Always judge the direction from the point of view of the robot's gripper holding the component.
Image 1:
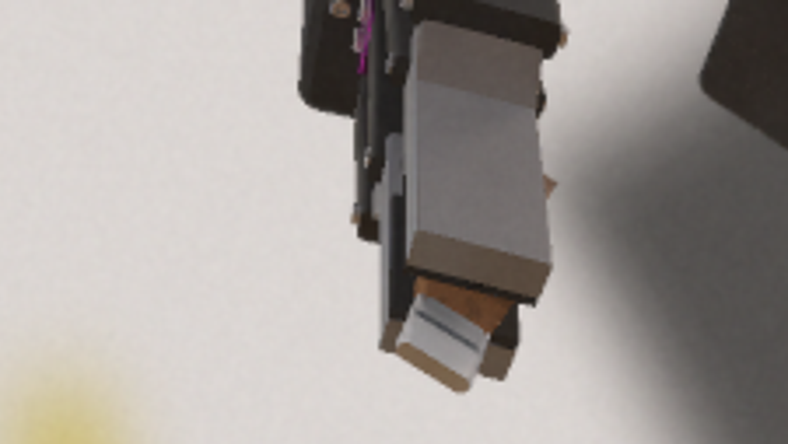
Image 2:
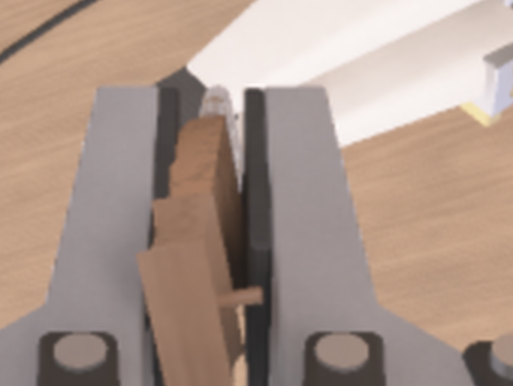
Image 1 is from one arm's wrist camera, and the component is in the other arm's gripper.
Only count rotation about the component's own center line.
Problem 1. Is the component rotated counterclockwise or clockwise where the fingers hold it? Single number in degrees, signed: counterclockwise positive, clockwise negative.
11.1
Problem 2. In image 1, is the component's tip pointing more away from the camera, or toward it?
Toward
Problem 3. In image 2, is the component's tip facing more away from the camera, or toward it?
Away
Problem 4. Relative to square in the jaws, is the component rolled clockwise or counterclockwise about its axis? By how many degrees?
Counterclockwise, 11.1 degrees
